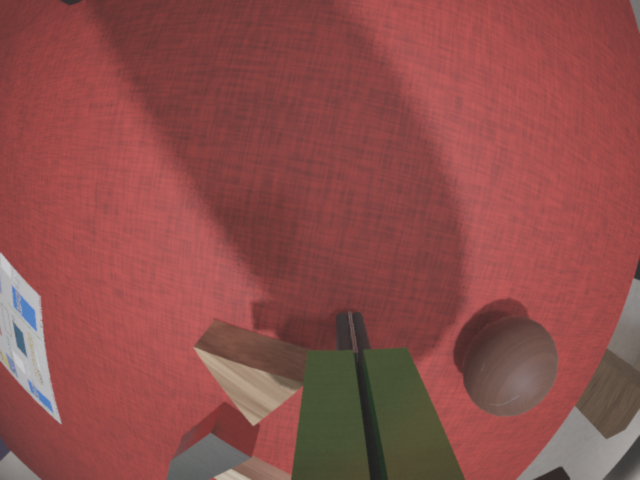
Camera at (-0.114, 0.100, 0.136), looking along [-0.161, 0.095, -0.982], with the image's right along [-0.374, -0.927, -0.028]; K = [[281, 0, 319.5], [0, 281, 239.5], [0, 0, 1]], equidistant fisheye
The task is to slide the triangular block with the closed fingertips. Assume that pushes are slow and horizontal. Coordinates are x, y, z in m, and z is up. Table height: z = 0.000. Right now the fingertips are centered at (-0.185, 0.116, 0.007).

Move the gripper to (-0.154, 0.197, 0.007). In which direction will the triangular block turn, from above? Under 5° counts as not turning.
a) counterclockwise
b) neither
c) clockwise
a

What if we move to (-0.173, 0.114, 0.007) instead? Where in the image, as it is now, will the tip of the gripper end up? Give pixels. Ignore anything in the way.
(345, 310)
